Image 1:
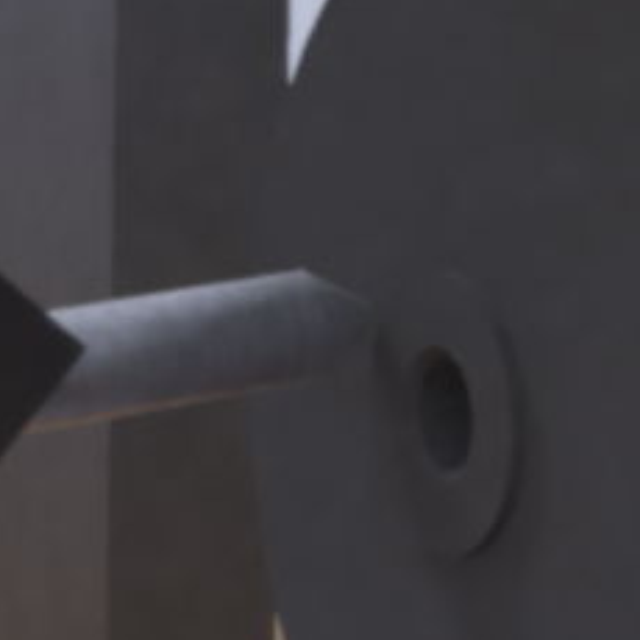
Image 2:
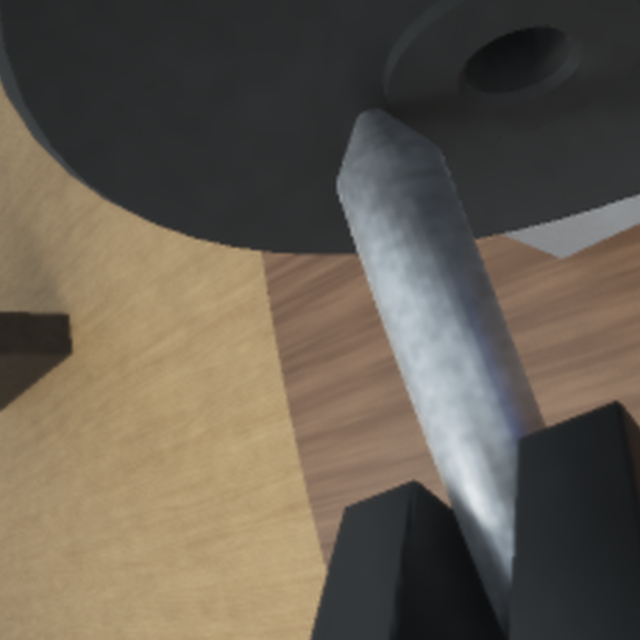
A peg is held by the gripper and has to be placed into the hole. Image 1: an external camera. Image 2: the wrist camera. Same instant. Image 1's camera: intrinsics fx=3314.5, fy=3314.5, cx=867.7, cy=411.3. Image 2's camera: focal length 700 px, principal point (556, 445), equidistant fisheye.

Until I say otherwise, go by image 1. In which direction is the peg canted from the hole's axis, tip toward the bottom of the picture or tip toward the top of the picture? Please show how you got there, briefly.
Tip at (367, 315)
20 mm back along its center line: (170, 349)
If it were straight, that would be at (170, 327)
The difference has a component of 21.9 px toward the bottom of the picture
At about 11.03 px/mm, that's 21.9 / 11.03 = 2.0 mm
Its tail end leans asin(2.0 / 20) = 6° that way, so its tip points toward the top of the picture
Answer: Up
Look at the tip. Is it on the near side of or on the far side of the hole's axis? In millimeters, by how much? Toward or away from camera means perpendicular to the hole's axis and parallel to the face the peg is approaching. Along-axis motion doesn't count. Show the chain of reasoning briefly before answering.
Image 1: tip at (367, 315), hole at (437, 414)
Image 2: tip at (370, 116), hole at (521, 68)
Let g be the gap along the axis, d the offset away from image 1's camera, and s the offset downward in image 1
s ≈ -9.7 mm
In image 1 it looks 5.8 mm out along the axis: 0.87 g + 0.49 d + 0.01 s = 5.8
In image 2 it looks -14.8 mm across the axis (right is positive): -0.89 d + 0.46 s = -14.8
Solving: g = 0.2 mm, d = 11.6 mm
Answer: Far side, 11.6 mm
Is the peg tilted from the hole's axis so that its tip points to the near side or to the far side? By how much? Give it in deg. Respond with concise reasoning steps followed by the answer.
If it were straight, the peg would be seen about 62° from end-on
It's seen about 64° from end-on
Its tail end leans 64 - 62 = 2° to the far side, so its tip points to the near side
Answer: Near side, 2°
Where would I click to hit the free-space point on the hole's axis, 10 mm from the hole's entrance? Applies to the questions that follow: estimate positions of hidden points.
(340, 422)
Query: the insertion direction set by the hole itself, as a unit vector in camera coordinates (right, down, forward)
[0.80, -0.07, 0.59]
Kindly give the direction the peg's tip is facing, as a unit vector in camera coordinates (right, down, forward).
[0.81, -0.17, 0.56]
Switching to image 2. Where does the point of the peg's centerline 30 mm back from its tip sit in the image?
(477, 410)
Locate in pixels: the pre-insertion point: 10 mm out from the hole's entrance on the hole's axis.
(554, 151)
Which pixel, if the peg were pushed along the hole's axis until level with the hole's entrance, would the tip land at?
(369, 114)
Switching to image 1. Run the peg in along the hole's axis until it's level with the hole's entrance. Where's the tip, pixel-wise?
(369, 315)
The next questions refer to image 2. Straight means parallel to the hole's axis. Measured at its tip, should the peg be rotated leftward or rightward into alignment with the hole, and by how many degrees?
Rightward, 2°
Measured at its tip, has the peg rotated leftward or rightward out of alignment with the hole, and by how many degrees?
Leftward, 2°
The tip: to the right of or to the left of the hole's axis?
Left
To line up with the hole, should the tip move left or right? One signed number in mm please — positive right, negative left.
15.1
